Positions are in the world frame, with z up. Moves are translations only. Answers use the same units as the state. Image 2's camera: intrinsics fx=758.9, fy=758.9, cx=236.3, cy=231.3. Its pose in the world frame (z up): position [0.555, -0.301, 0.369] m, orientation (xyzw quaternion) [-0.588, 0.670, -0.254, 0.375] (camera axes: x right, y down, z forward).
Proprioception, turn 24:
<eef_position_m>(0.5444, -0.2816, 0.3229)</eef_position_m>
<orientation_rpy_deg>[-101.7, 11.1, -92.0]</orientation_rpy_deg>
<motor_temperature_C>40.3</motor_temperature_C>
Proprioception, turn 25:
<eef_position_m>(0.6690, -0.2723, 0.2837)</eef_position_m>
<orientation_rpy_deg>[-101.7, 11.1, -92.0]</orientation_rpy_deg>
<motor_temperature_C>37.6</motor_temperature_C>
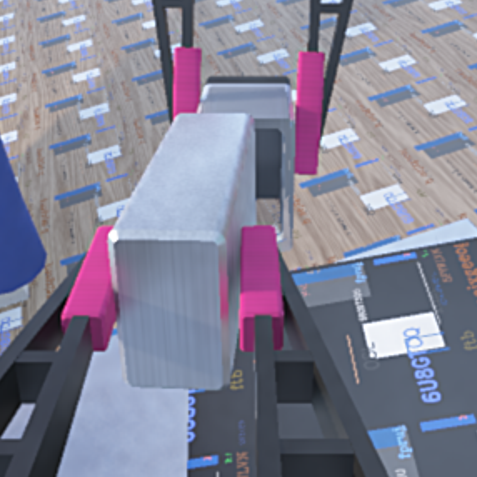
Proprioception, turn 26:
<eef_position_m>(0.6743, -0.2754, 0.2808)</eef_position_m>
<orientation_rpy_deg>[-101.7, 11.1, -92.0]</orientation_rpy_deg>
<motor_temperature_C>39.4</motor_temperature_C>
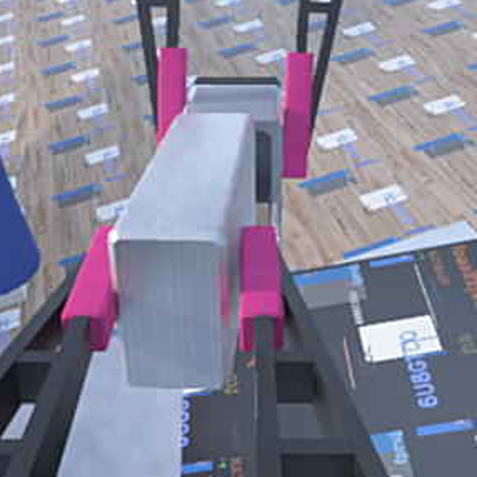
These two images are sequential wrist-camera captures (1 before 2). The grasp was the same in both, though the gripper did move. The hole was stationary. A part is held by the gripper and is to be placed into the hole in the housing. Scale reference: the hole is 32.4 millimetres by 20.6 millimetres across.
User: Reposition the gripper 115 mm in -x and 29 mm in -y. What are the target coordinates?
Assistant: (0.5593, -0.3044, 0.2808)

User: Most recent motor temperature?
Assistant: 39.4 C

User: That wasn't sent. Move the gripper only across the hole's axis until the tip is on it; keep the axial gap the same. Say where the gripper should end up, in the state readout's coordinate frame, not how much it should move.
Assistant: (0.6728, -0.2775, 0.2740)

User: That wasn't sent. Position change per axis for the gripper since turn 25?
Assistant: (0.0053, -0.0031, -0.0029)
